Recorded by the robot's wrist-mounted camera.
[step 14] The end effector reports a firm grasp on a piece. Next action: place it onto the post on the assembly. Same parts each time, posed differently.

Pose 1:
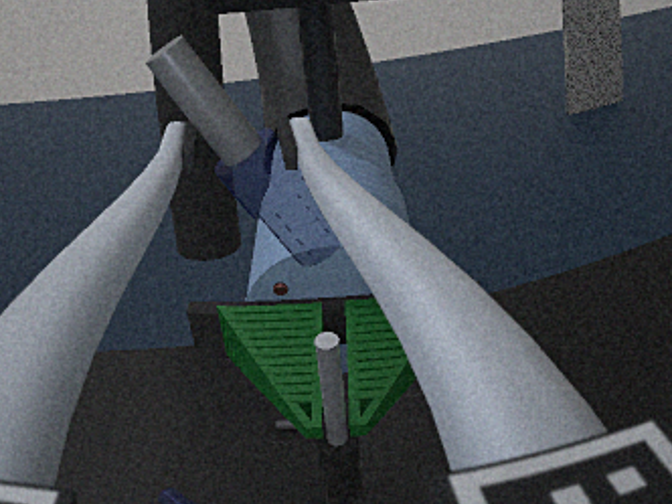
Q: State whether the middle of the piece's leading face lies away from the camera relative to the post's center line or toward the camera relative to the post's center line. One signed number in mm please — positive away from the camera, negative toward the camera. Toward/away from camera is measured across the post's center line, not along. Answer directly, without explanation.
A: 2

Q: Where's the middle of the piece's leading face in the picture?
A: (321, 246)

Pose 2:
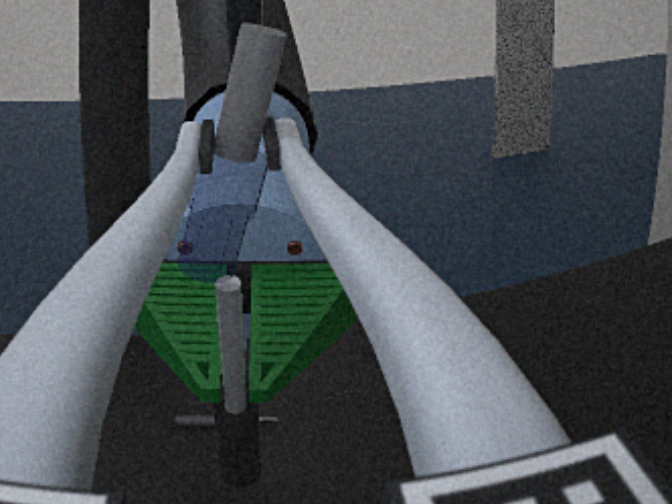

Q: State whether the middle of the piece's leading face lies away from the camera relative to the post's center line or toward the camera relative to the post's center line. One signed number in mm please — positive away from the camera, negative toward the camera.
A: -1

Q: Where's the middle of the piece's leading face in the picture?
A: (205, 269)

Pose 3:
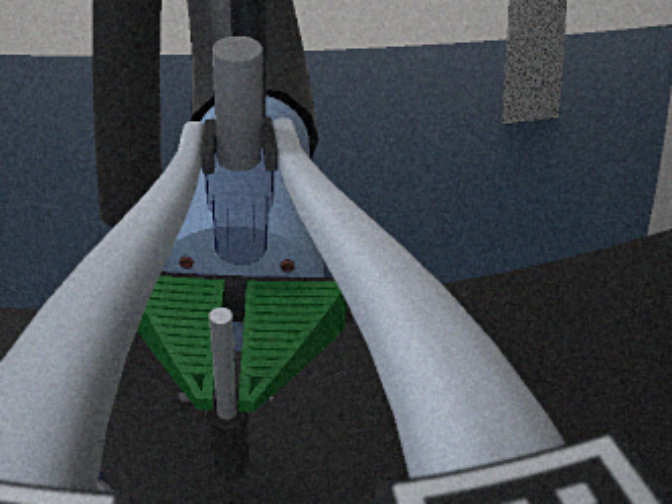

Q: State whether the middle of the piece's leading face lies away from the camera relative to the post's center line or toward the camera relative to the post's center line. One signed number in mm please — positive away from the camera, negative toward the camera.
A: 2

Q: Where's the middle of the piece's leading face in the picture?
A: (240, 246)

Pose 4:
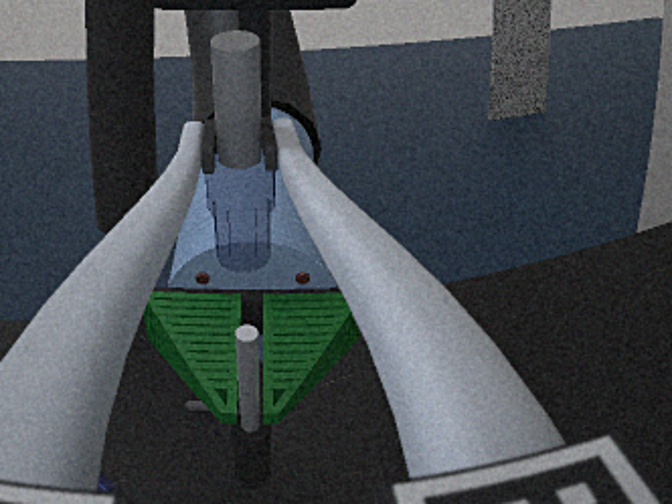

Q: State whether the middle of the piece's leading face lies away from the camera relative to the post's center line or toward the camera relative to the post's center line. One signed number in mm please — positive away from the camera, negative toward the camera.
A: 0

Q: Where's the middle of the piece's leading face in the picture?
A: (243, 255)

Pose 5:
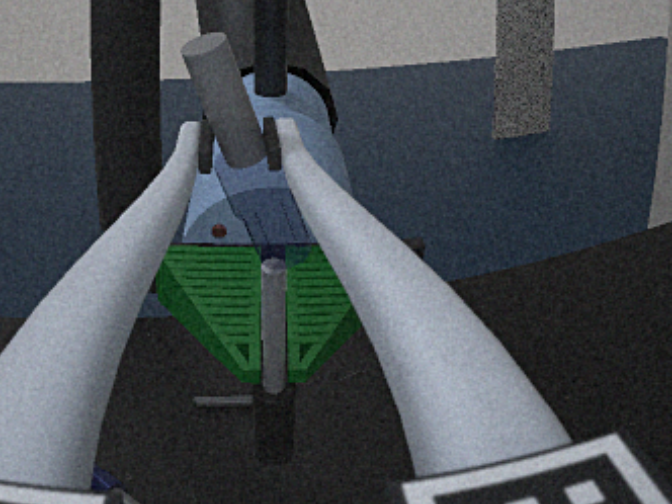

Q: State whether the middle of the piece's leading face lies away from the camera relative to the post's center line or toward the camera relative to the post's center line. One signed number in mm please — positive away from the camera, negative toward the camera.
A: 0

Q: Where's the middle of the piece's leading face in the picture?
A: (286, 251)

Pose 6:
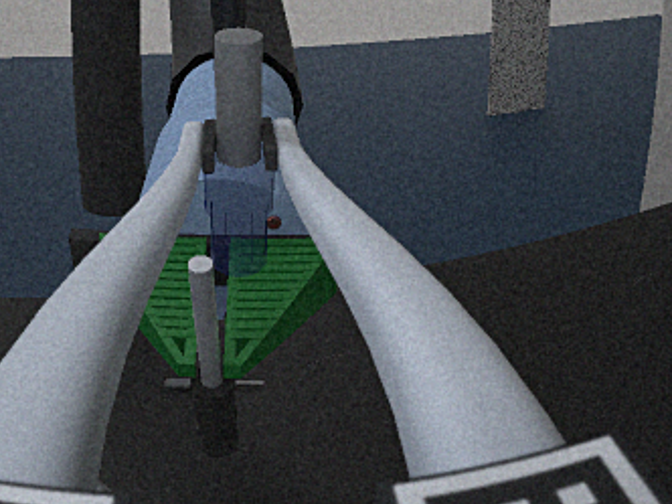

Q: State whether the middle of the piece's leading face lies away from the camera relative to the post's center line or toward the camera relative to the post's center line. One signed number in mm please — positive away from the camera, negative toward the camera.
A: -1

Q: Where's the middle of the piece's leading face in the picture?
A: (239, 260)

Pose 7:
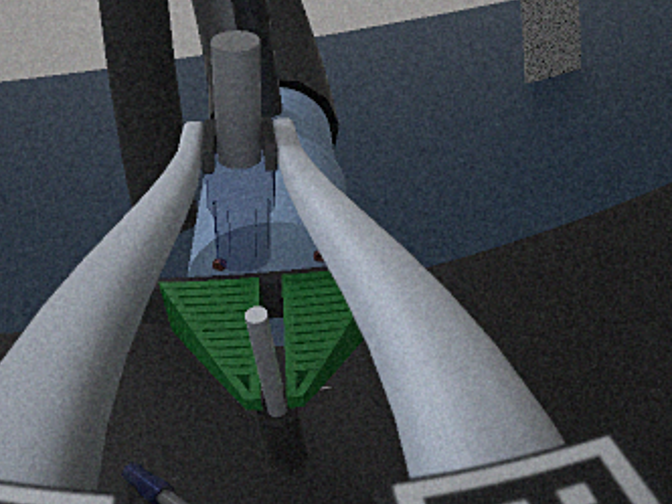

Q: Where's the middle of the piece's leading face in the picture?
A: (243, 255)

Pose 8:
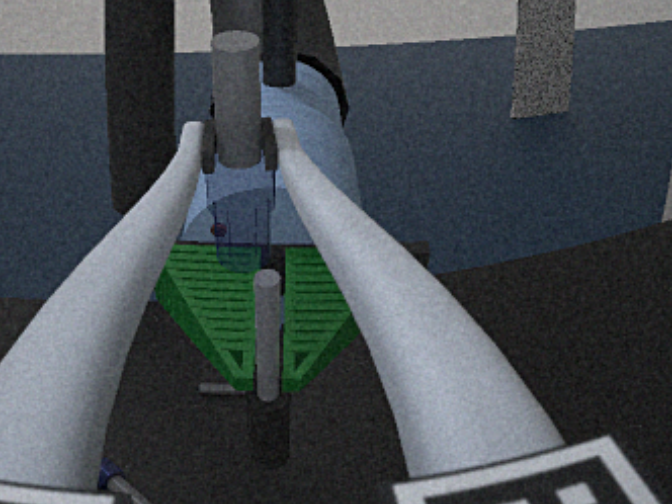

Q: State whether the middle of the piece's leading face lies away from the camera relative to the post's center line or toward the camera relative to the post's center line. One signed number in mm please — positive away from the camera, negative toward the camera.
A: 7

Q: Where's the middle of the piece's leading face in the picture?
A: (243, 255)
